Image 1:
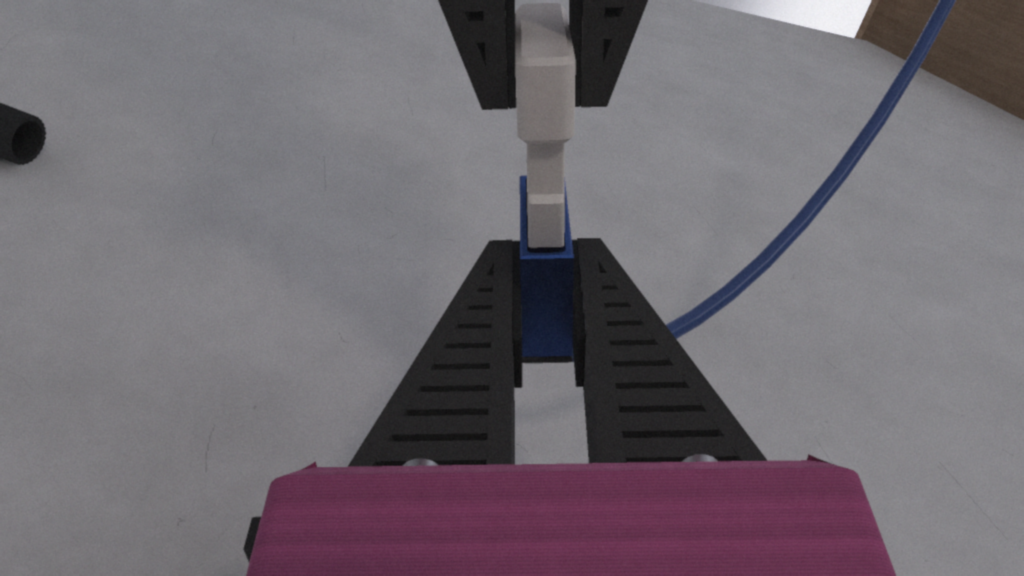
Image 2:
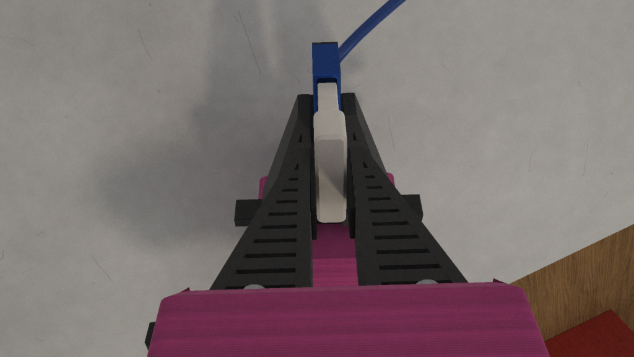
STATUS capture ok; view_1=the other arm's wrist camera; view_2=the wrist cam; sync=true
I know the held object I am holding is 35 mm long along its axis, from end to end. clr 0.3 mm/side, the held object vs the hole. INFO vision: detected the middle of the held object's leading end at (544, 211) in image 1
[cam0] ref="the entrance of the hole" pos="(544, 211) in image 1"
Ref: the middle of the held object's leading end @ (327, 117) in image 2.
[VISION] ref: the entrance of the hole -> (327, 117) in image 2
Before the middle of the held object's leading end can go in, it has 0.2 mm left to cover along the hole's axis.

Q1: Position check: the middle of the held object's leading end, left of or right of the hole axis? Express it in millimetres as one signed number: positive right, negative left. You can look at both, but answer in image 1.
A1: 0.0
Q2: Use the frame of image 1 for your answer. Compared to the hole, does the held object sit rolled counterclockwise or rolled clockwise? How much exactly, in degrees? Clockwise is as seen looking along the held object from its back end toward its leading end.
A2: 0 deg
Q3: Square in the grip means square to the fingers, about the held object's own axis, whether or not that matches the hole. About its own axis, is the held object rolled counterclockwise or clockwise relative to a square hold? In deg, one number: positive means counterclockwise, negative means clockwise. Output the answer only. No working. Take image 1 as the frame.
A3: 0
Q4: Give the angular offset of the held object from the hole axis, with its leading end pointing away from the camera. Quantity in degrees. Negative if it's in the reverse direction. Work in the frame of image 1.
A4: 0
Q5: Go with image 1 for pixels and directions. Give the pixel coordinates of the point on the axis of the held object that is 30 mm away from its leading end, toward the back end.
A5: (543, 57)
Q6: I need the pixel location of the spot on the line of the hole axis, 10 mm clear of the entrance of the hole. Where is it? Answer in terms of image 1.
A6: (543, 163)
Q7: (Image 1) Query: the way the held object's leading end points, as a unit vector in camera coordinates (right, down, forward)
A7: [0.03, 0.85, 0.53]
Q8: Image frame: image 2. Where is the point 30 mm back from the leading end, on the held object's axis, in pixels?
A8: (330, 172)
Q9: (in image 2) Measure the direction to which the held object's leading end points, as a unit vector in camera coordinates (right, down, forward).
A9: [-0.01, -0.65, 0.76]
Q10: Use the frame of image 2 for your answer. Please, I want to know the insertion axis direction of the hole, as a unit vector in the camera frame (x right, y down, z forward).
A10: [-0.01, -0.65, 0.76]
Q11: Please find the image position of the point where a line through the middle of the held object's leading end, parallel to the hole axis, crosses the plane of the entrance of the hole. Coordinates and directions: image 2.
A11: (327, 117)
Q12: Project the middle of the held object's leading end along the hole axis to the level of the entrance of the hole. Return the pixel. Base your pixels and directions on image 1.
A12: (544, 211)
